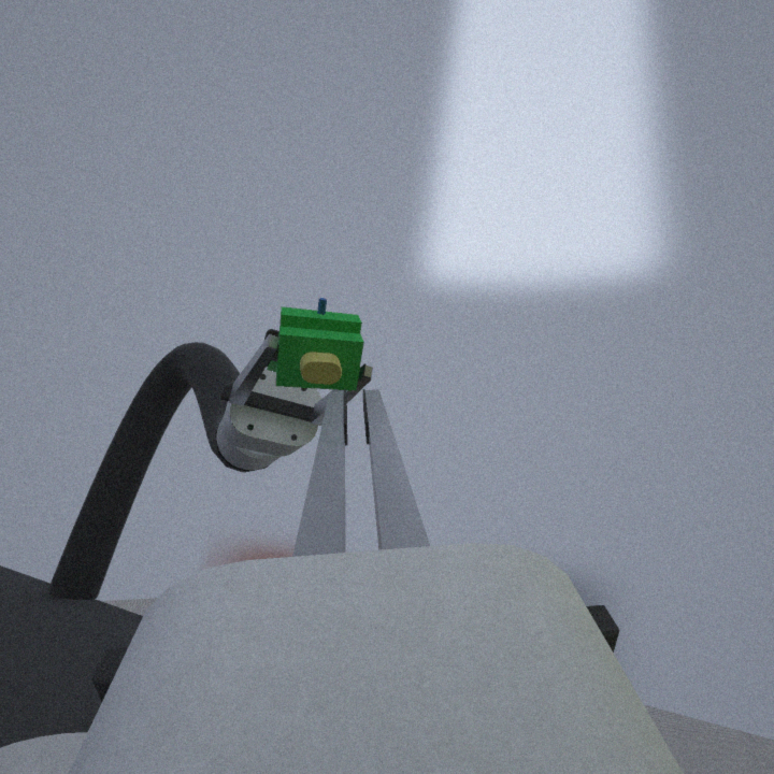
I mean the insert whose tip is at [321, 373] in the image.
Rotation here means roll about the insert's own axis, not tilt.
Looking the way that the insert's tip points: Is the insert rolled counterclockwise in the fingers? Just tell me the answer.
No
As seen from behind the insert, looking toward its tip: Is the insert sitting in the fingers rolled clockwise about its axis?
Yes
